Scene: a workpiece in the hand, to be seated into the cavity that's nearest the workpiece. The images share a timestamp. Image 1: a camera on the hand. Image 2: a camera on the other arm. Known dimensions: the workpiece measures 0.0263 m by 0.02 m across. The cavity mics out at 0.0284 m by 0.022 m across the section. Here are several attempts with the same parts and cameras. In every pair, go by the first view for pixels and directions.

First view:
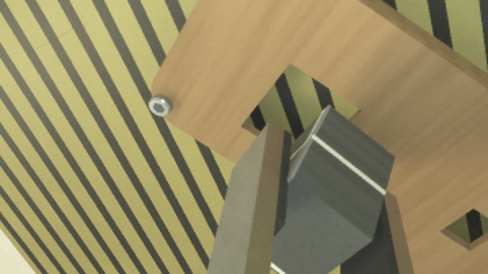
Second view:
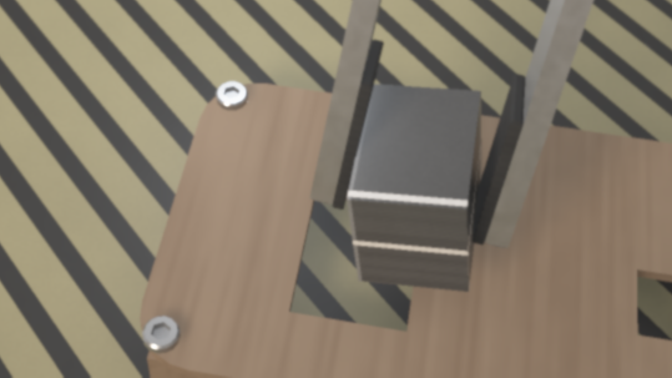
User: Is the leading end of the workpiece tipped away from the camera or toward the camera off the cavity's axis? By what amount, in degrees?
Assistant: 3° away

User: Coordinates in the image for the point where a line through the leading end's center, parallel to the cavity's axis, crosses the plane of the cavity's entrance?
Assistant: (338, 134)

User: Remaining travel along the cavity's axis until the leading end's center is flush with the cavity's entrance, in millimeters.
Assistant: 9 mm

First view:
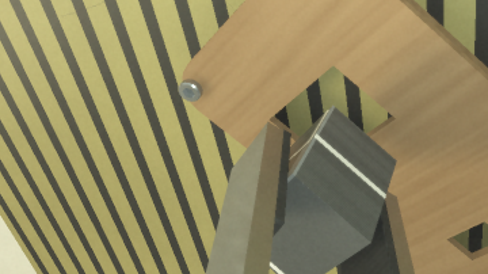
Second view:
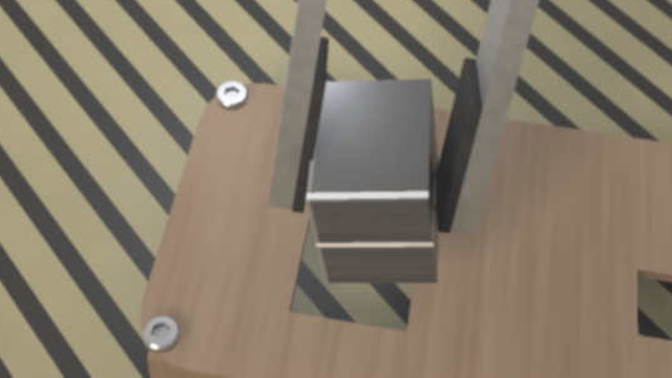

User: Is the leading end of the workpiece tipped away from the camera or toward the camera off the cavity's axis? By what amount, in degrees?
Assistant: 4° away

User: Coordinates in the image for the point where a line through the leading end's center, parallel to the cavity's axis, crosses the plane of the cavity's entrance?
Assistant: (342, 127)

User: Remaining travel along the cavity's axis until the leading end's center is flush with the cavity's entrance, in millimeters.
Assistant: 12 mm

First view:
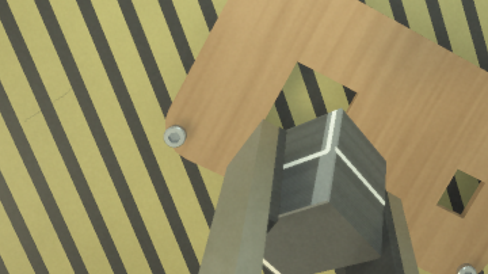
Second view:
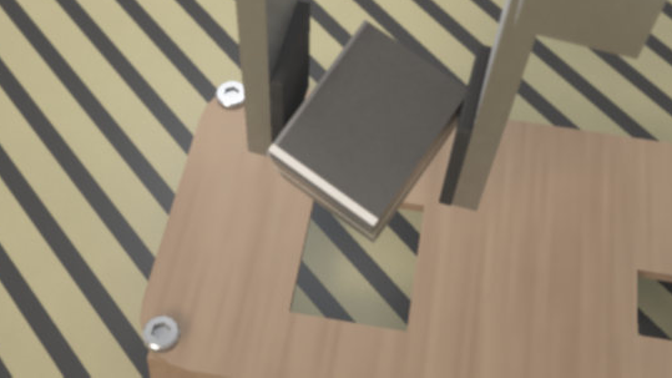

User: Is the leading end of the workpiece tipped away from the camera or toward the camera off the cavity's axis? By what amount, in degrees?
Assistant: 23° toward

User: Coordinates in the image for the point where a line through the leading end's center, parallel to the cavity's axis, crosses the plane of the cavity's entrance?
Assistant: (311, 109)

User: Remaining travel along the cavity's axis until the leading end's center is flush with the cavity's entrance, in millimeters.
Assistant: 31 mm

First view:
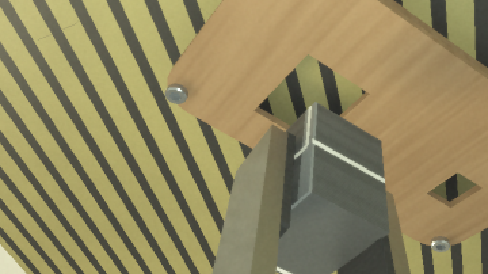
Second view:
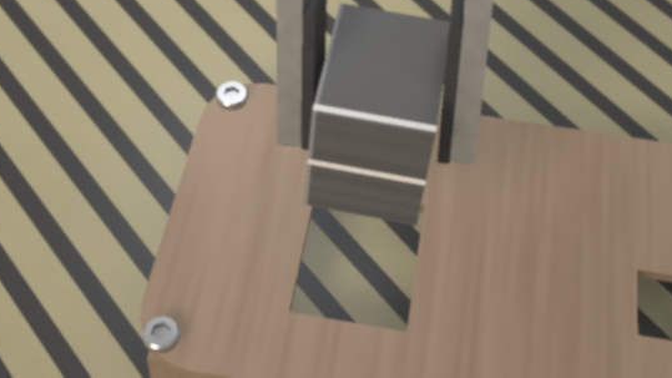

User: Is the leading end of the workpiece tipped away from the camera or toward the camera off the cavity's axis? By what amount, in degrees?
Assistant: 1° away

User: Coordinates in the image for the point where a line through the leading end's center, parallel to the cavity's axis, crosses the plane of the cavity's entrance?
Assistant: (324, 90)

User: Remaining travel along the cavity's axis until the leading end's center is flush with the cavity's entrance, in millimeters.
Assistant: 23 mm
